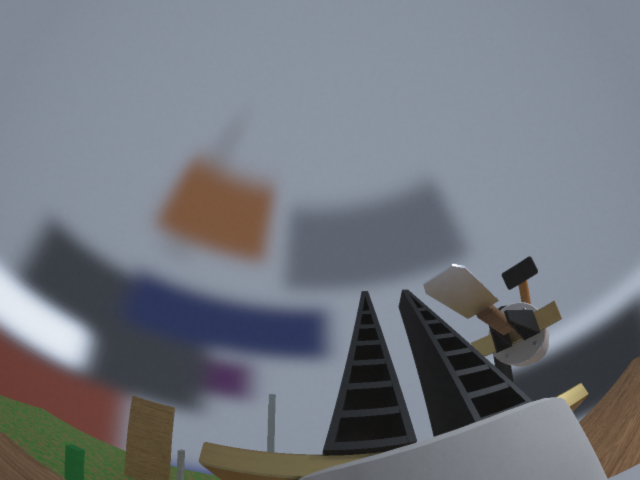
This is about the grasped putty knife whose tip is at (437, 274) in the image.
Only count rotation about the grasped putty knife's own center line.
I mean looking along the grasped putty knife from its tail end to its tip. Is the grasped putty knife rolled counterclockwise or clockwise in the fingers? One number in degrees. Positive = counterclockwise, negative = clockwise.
-3.7

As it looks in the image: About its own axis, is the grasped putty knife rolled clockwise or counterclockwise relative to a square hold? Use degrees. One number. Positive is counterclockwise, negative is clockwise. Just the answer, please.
3.7

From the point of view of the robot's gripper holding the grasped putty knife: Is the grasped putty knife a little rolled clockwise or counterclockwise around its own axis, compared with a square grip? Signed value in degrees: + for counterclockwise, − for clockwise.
-3.7

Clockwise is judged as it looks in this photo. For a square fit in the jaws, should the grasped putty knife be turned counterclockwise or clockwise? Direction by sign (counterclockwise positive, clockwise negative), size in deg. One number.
-3.7
